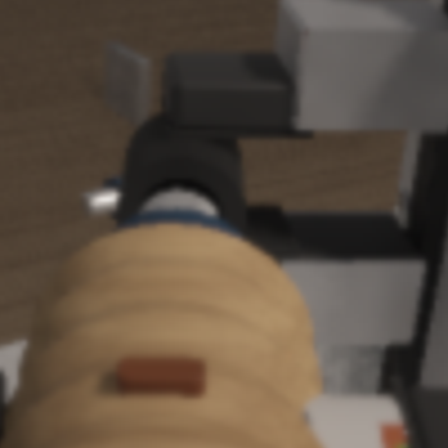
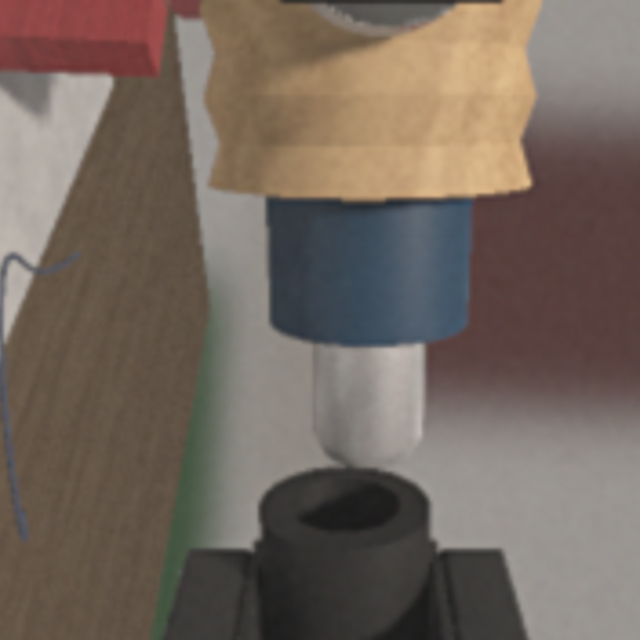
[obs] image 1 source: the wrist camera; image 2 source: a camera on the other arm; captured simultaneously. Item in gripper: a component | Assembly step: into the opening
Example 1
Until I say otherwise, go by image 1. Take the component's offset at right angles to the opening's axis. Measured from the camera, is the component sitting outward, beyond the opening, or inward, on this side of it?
Inward
